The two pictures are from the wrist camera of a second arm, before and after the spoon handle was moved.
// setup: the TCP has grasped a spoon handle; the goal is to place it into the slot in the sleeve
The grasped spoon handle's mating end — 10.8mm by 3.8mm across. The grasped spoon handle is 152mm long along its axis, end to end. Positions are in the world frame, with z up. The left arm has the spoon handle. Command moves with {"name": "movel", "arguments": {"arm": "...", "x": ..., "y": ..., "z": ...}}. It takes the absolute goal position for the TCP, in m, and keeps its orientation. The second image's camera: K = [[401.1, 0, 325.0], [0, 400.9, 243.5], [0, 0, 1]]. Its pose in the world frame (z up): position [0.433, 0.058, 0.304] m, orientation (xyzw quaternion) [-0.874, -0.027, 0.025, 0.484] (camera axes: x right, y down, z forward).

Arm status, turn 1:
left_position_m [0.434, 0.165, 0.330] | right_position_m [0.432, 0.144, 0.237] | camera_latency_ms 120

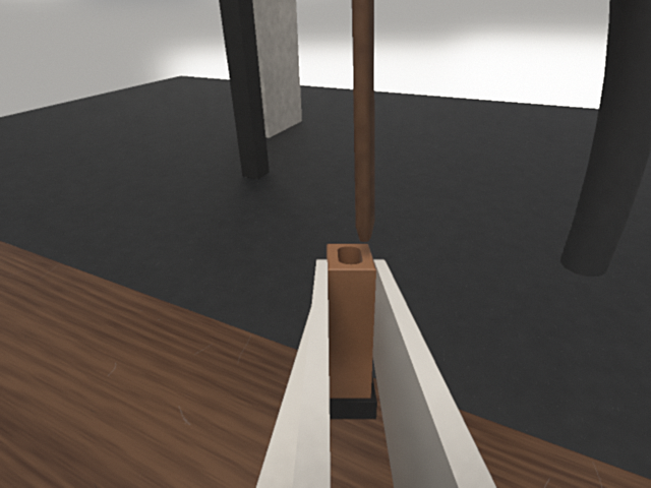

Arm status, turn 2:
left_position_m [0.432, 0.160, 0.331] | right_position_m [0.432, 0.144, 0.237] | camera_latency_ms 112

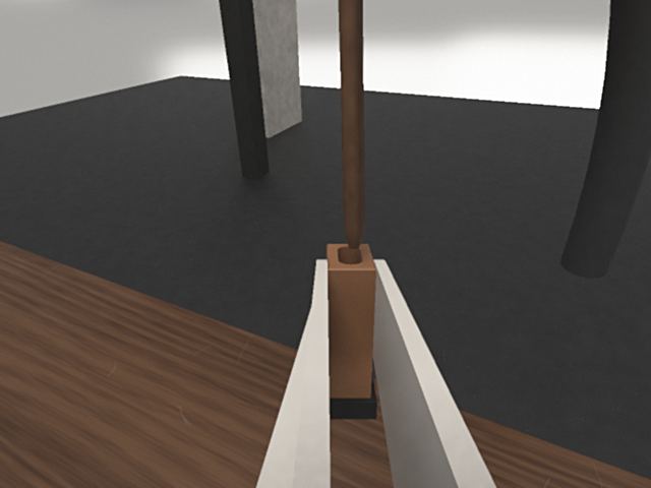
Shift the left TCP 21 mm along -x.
{"name": "movel", "arguments": {"arm": "left", "x": 0.411, "y": 0.160, "z": 0.331}}

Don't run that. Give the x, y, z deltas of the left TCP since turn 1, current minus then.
[-0.002, -0.005, 0.001]

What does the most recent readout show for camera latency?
112 ms
